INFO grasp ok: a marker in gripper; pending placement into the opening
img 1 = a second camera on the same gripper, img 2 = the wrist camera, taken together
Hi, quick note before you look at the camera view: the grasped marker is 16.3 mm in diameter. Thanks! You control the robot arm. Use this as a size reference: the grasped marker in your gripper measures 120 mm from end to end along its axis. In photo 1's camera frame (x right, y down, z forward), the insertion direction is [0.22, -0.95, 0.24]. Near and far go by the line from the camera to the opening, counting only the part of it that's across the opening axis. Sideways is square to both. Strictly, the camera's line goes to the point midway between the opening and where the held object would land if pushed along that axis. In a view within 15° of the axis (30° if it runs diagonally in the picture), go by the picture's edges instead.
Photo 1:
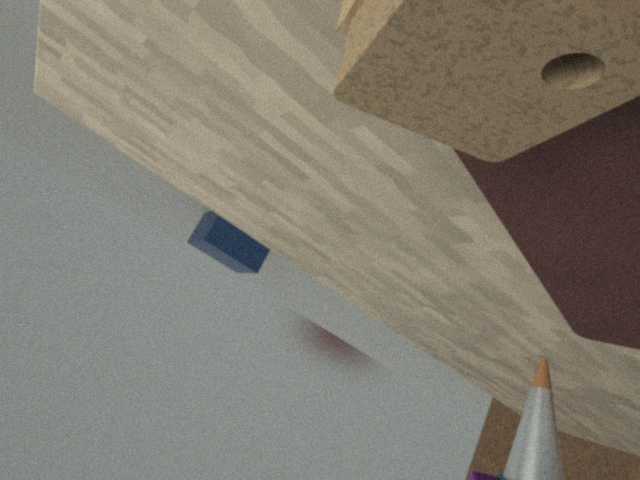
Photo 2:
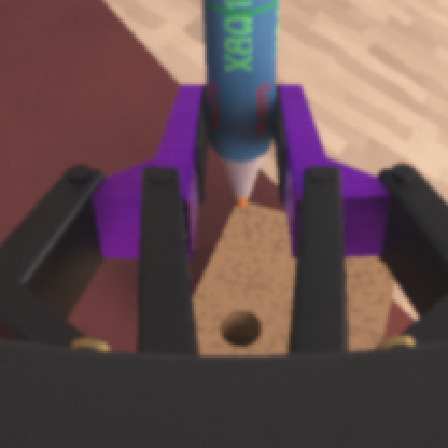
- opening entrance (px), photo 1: (572, 71)
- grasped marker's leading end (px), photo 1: (544, 358)
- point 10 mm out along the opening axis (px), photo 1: (569, 100)
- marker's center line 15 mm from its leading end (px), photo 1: (539, 418)
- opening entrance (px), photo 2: (240, 328)
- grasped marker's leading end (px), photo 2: (241, 207)
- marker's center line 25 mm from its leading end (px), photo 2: (241, 151)
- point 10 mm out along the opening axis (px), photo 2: (241, 318)
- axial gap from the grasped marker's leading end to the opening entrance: 86.8 mm
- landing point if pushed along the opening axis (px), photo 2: (239, 326)
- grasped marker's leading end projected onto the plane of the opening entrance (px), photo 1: (573, 73)
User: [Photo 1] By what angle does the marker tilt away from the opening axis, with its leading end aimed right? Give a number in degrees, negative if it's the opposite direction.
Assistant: -0.9
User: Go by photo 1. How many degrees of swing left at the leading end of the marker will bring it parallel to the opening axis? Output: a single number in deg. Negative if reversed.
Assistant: -0.9
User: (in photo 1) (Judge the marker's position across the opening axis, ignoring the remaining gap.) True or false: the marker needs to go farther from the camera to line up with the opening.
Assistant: False
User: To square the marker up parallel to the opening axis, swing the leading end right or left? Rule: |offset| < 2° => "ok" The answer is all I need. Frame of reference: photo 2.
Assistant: ok
